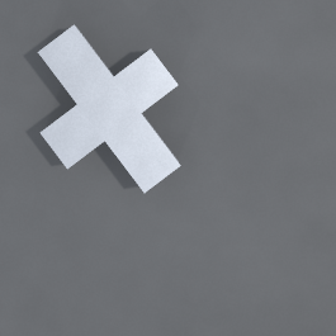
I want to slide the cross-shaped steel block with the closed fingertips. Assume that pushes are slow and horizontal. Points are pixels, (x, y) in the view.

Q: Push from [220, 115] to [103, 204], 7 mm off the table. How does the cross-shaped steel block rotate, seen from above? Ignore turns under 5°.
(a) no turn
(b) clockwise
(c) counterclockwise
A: b
